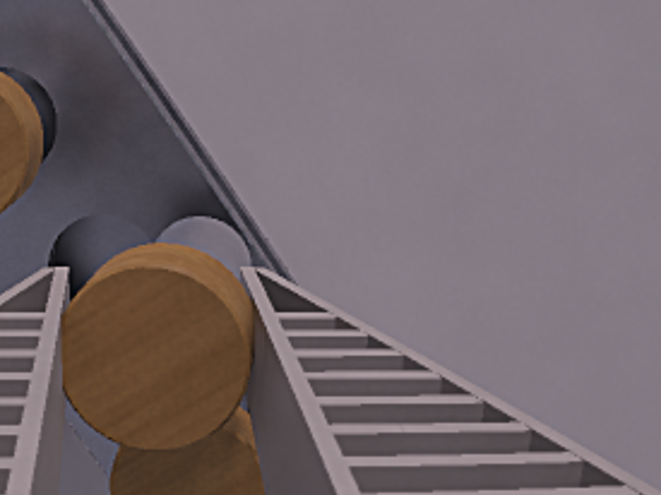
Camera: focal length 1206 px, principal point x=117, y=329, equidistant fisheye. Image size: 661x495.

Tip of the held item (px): x=200, y=266
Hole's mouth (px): x=103, y=269
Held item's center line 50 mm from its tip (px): x=154, y=355
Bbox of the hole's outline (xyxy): [48, 214, 159, 322]
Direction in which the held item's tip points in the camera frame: [0.18, -0.27, 0.95]
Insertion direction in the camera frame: [0.13, -0.27, 0.95]
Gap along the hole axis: 15 mm
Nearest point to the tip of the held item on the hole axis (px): x=91, y=289
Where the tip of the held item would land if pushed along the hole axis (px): x=205, y=247
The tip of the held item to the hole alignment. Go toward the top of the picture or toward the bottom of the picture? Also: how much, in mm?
Down, 4 mm
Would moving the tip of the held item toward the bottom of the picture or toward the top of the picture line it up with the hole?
Down
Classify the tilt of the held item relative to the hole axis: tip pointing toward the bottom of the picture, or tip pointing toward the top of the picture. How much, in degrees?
0°
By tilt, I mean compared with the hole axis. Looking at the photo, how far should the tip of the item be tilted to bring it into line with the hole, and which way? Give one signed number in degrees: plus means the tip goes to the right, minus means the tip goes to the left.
-3°
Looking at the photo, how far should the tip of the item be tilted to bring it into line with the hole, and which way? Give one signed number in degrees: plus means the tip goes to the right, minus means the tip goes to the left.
-3°
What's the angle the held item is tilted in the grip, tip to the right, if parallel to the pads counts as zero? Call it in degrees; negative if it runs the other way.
+10
